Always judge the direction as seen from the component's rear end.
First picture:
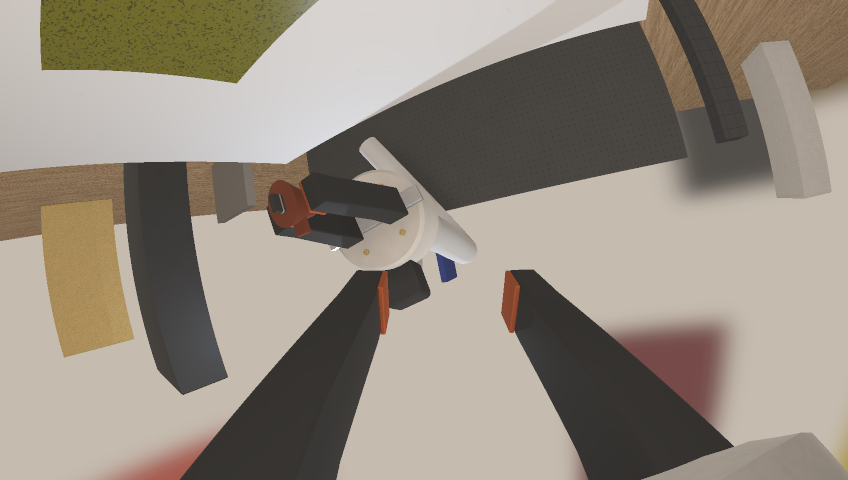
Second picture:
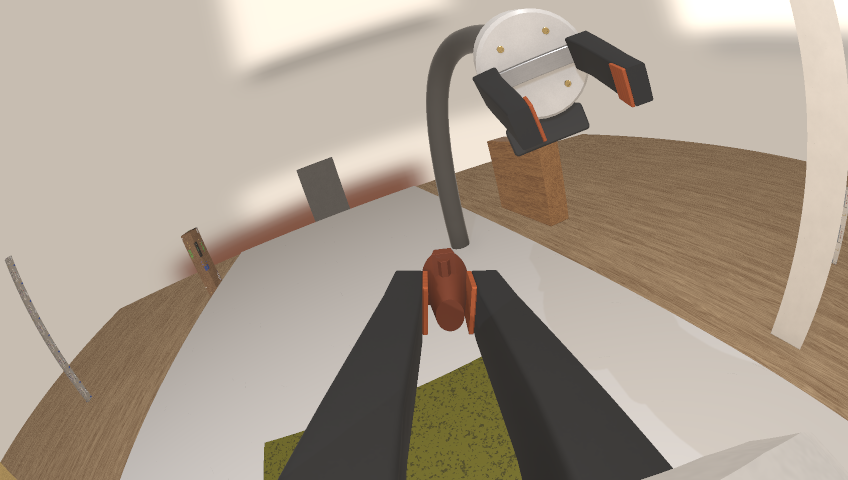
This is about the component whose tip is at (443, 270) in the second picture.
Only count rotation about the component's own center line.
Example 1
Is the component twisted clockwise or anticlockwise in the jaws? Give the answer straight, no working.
Anticlockwise
